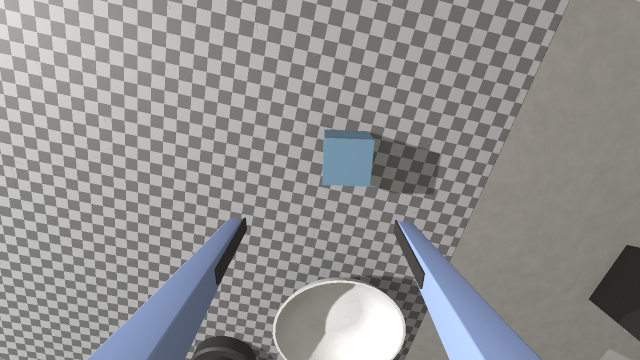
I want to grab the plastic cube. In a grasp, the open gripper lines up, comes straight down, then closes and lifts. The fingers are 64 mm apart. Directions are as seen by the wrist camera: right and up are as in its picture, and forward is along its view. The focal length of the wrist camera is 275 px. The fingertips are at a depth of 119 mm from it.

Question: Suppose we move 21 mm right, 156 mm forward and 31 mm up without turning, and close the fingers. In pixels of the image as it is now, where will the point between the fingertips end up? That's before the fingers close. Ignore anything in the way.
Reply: (341, 168)

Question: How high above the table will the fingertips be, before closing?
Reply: 22 mm

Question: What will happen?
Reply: It's held firmly, and lifts cleanly.

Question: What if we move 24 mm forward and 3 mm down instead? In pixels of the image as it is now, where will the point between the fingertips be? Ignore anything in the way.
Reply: (320, 223)

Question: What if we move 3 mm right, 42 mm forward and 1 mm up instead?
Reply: (326, 211)
